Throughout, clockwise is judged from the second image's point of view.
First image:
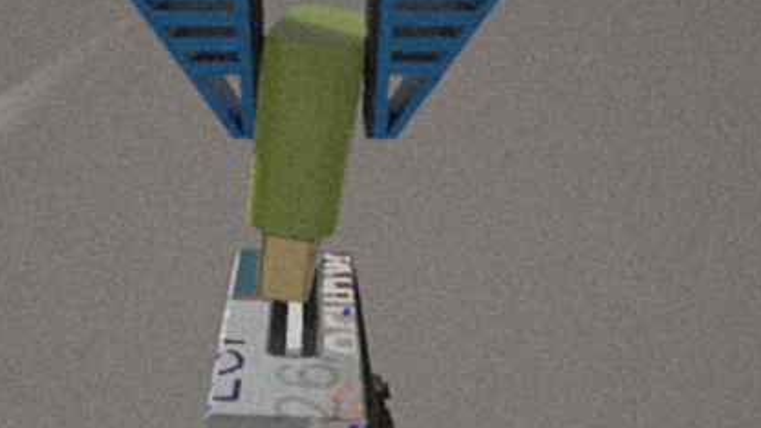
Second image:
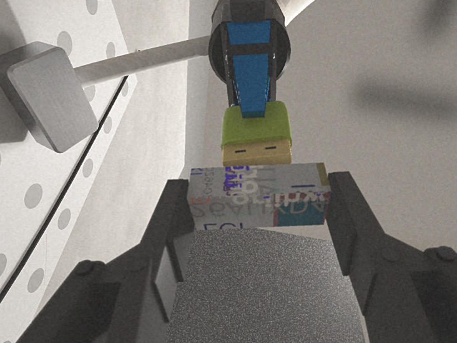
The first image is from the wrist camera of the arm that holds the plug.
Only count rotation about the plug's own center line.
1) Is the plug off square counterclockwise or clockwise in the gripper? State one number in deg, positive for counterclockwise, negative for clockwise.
6
